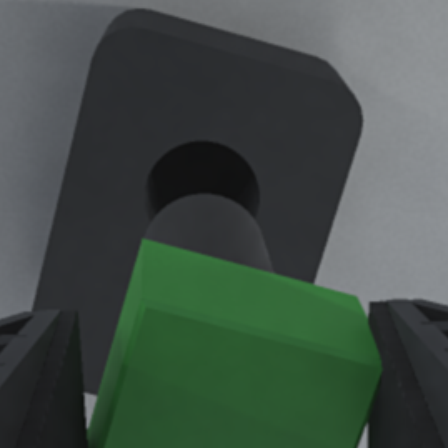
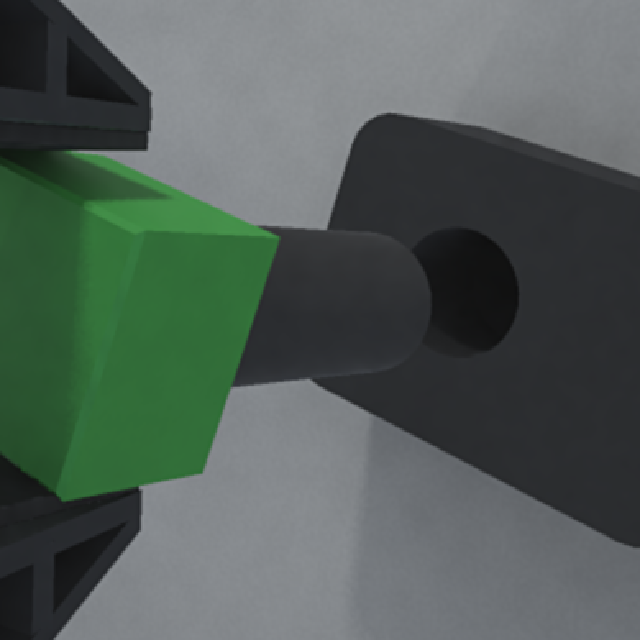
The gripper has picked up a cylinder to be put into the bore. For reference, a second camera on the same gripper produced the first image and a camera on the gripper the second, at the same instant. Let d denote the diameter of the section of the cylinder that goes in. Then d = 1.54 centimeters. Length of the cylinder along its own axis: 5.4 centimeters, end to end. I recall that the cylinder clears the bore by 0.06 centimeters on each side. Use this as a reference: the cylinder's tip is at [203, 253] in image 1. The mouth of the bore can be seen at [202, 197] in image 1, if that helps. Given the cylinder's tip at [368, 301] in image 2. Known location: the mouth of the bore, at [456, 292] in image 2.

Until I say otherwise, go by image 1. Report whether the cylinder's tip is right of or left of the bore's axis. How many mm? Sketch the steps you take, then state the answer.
Tip at [203, 253], bore at [202, 197]
Gap along the axis ≈ 23.5 mm
Pushed straight in, it lands at [201, 204]
Its miss has a component of 0.3 px left
Scale that way ≈ 6.99 px/mm
Offset = 0.3 / 6.99 = 0.0 mm
=> 0.0 mm
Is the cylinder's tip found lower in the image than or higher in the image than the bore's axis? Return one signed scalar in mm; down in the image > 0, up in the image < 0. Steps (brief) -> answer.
Tip at [203, 253], bore at [202, 197]
Gap along the axis ≈ 23.5 mm
Pushed straight in, it lands at [201, 204]
Its miss has a component of 7.1 px down in the image
Scale that way ≈ 6.78 px/mm
Offset = 7.1 / 6.78 = 1.0 mm
=> 1.0
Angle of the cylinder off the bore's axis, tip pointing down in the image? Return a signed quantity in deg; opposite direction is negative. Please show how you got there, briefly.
Tip at [203, 253]
50 mm back along its center line: [227, 426]
If it were straight, that would be at [209, 427]
The difference has a component of 0.3 px up in the image
At about 10.58 px/mm, that's 0.3 / 10.58 = 0.0 mm
Its tail end leans asin(0.0 / 50) = 0° that way
=> 0
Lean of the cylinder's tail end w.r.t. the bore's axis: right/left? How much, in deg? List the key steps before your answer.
Tip at [203, 253]
50 mm back along its center line: [227, 426]
If it were straight, that would be at [209, 427]
The difference has a component of 18.2 px right
At about 11.67 px/mm, that's 18.2 / 11.67 = 1.6 mm
Its tail end leans asin(1.6 / 50) = 2° that way, so its tip points left
=> 2° right
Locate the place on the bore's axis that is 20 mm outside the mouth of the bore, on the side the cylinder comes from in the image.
[203, 237]
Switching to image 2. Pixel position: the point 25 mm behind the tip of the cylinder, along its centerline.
[233, 304]
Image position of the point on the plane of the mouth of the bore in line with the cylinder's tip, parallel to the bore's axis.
[464, 293]
